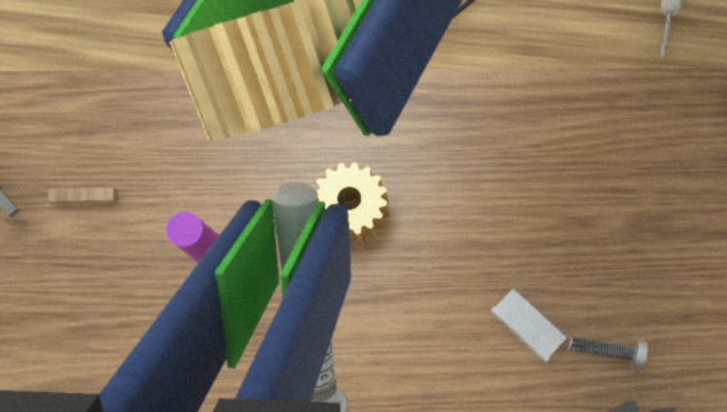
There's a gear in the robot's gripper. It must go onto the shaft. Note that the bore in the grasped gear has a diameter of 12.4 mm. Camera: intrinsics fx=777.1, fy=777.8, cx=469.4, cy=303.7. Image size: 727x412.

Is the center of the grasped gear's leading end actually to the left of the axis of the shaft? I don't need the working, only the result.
no
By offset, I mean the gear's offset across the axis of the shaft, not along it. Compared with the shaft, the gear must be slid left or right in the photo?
Left
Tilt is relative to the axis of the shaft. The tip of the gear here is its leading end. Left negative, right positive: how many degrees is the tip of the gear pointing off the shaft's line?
13°
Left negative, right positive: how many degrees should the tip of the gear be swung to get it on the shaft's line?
-13°
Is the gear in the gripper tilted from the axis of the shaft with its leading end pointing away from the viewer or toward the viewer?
toward
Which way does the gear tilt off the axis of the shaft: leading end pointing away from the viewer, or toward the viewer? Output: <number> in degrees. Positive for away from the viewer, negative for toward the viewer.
-16
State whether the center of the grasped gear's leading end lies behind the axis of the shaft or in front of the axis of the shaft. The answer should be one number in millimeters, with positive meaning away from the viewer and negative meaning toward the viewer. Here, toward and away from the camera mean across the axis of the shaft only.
0.7
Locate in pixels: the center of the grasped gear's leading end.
(294, 112)
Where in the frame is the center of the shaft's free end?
(294, 188)
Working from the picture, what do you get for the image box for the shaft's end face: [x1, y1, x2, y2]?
[278, 181, 309, 194]
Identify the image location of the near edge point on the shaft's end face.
(294, 194)
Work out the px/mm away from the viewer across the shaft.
2.0
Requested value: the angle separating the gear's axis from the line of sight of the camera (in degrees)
86
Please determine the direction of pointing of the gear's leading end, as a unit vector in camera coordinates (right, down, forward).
[0.26, 0.90, 0.36]
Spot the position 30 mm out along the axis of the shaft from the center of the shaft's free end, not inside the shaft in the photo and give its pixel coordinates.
(278, 50)
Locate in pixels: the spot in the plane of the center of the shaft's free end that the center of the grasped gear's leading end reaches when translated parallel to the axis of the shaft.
(302, 186)
